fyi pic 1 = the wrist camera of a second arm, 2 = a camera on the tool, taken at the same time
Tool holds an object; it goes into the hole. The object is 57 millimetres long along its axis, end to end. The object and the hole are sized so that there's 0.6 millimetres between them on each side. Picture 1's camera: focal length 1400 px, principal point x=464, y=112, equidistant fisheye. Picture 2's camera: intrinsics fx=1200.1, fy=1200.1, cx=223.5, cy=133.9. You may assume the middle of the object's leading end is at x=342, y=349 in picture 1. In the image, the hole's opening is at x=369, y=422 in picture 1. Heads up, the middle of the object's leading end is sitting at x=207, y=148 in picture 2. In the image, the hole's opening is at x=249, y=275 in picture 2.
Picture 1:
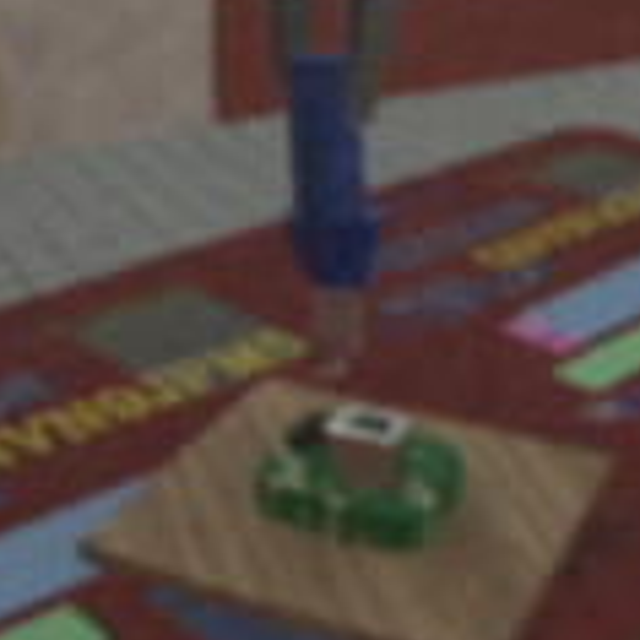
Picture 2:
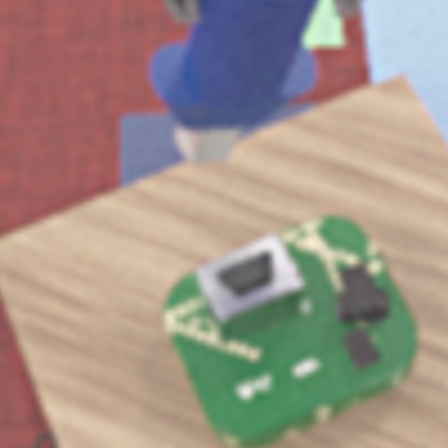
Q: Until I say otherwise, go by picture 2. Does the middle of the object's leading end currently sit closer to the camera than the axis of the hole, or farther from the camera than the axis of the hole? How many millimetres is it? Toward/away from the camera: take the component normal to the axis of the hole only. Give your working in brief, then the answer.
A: Picture 2: lower end at x=207, y=148, hole at x=249, y=275
Picture 1: lower end at x=342, y=349, hole at x=369, y=422
Let g be the gap along the axis, d the offset away from picture 2's camera, and s the offset to the right in picture 2
s ≈ -4.8 mm
In picture 2 it looks 20.5 mm out along the axis: 0.36 g + 0.93 d + 0.03 s = 20.5
In picture 1 it looks 14.4 mm out along the axis: 0.87 g - 0.36 d + 0.34 s = 14.4
Solving: g = 23.8 mm, d = 13.0 mm
Final answer: farther, 13.0 mm
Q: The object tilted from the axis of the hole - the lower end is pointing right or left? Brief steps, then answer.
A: Lower end at x=207, y=148
30 mm back along its center line: x=238, y=59
If it were straight, that would be at x=195, y=48
The difference has a component of 41.8 px right
At about 7.29 px/mm, that's 41.8 / 7.29 = 5.7 mm
Its tail end leans asin(5.7 / 30) = 11° that way, so its lower end points left
Final answer: left
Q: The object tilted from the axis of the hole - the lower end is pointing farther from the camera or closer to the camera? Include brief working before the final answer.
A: If it were straight, the object would be seen about 28° from end-on
It's seen about 25° from end-on
Its tail end leans 28 - 25 = 3° closer to the camera, so its lower end points farther from the camera
Final answer: farther
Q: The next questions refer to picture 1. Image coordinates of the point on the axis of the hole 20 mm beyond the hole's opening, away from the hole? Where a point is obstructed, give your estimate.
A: x=370, y=338
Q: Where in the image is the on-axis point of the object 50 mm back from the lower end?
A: x=321, y=94
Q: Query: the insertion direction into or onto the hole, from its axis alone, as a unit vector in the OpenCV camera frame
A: [-0.04, 0.96, 0.29]
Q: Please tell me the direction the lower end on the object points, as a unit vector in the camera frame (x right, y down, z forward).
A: [0.07, 0.99, 0.12]
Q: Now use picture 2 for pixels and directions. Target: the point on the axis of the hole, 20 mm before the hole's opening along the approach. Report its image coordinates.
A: x=245, y=228
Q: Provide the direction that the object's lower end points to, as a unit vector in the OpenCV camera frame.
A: [-0.15, 0.42, 0.90]
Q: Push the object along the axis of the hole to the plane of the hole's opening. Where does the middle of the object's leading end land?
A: x=214, y=210
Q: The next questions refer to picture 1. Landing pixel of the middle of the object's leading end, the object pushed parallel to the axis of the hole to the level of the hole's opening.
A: x=342, y=453
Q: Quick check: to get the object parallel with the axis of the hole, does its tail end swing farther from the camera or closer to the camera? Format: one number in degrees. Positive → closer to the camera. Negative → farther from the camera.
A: 11
